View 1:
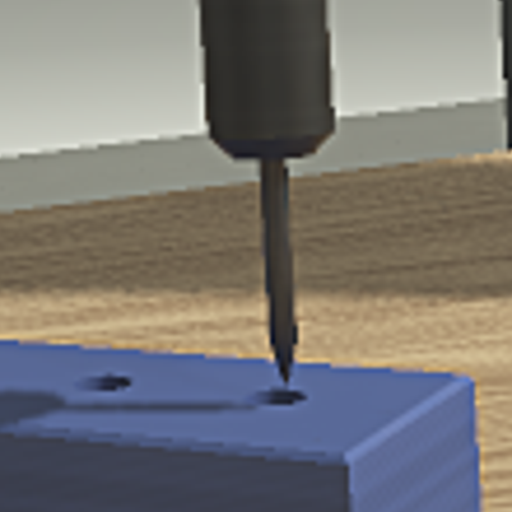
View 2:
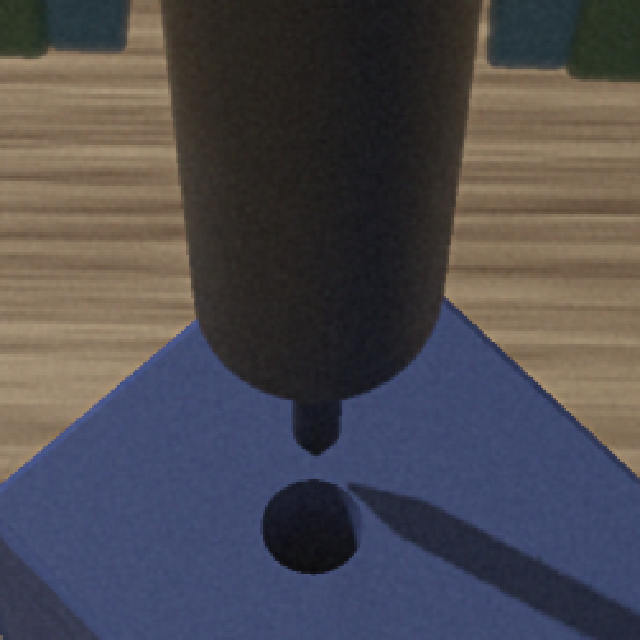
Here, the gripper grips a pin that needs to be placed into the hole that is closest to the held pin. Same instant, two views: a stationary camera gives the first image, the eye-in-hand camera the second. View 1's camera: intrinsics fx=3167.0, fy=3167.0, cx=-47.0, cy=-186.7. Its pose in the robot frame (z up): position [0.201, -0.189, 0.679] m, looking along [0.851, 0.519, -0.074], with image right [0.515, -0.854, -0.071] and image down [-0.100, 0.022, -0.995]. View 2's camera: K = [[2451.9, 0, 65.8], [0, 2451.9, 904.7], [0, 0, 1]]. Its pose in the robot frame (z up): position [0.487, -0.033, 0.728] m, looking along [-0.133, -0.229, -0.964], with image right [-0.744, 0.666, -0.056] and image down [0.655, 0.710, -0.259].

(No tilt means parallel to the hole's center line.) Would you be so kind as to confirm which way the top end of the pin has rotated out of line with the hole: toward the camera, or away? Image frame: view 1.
Away
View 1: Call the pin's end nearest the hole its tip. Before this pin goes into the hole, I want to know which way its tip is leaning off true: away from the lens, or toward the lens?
Toward the lens
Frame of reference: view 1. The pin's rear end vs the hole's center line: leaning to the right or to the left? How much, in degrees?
0.2° right
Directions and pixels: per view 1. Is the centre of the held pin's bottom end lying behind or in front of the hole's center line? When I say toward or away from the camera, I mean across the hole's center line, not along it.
in front
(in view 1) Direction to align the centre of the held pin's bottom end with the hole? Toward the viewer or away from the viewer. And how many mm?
3.1 mm away
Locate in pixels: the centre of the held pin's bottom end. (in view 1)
[286, 383]
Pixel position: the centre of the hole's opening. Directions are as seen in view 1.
[274, 397]
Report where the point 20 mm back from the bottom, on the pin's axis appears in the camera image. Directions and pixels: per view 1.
[272, 151]
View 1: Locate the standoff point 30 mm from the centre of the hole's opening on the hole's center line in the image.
[253, 58]
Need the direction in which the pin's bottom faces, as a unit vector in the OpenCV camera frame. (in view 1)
[0.06, 1.00, -0.03]
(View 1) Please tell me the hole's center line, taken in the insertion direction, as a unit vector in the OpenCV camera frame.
[0.07, 0.99, 0.07]
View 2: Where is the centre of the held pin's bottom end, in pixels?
[316, 454]
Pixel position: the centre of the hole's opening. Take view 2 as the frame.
[312, 526]
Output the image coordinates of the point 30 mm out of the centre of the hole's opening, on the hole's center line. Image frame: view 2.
[342, 232]
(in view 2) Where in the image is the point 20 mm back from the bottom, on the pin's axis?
[317, 298]
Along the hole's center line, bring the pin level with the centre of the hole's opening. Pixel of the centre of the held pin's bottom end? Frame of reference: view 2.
[314, 470]
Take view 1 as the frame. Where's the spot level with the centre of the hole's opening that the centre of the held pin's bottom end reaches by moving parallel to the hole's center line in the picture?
[287, 406]
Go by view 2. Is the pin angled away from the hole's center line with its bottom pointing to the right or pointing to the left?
right
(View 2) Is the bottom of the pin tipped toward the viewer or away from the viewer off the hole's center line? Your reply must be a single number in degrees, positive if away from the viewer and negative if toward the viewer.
5.5
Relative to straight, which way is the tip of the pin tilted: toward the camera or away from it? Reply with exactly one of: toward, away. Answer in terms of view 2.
away
